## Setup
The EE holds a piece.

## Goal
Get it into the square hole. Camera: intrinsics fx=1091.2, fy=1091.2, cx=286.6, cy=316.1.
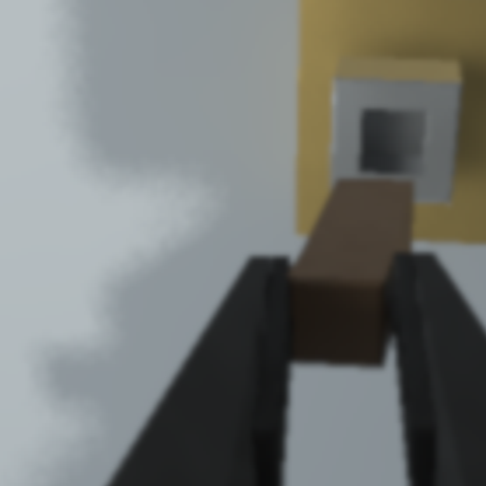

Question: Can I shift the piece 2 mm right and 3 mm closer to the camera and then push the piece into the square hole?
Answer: Not yet. That move goes the wrong way. Swing the piece's back end 5 degrees right, pivoting on its tip. Turn it 3 degrees clockwise, as seen from its back end. Move the piece 2 mm right and 3 mm farther from the camera. Then guide it straight in.
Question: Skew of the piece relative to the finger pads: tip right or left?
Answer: Right
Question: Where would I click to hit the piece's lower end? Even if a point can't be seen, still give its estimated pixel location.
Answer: [376, 213]
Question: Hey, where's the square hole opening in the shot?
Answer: [393, 142]
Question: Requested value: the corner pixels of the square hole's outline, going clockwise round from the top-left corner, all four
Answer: [361, 108], [429, 111], [424, 176], [358, 173]
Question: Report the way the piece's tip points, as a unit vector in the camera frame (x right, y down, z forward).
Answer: [0.19, -0.40, 0.90]
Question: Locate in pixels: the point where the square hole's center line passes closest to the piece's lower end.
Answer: [387, 237]
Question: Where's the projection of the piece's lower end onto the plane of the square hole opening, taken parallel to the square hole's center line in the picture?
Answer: [384, 123]
